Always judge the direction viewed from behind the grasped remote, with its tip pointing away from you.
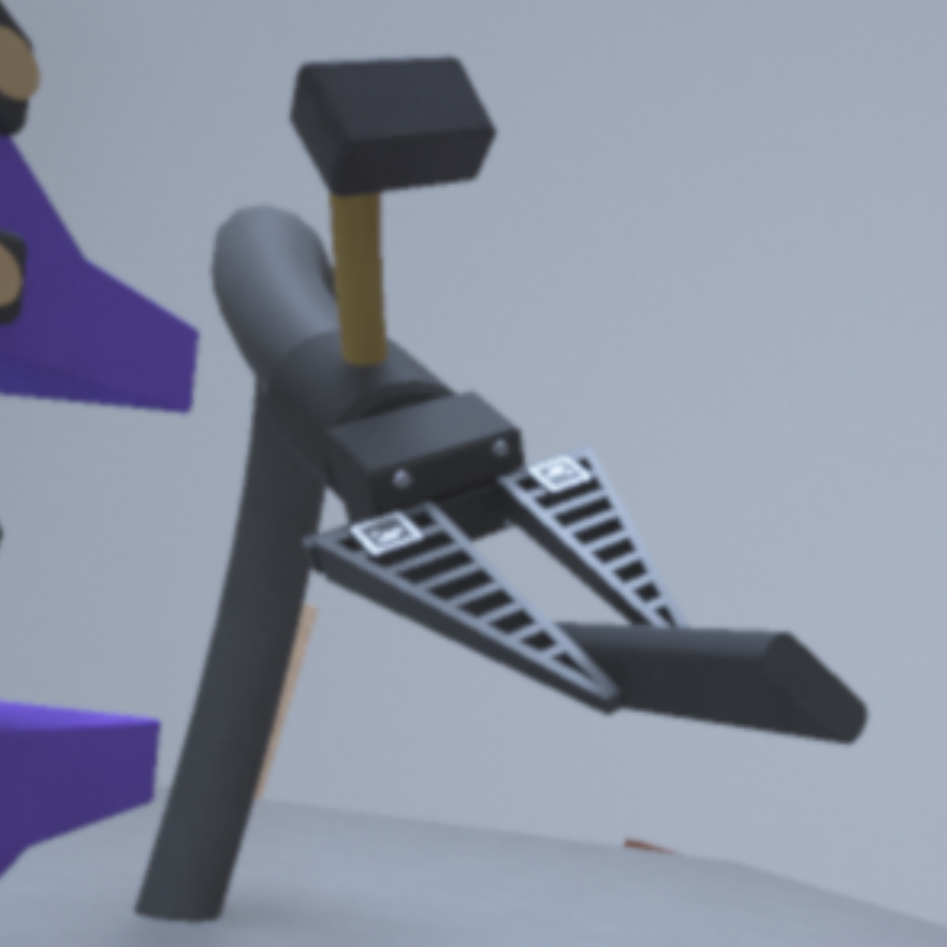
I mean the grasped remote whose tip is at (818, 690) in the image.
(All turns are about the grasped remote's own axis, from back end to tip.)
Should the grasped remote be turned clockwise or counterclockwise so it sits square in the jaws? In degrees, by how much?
Counterclockwise, 29°
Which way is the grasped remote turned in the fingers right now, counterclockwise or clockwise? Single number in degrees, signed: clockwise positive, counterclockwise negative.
29
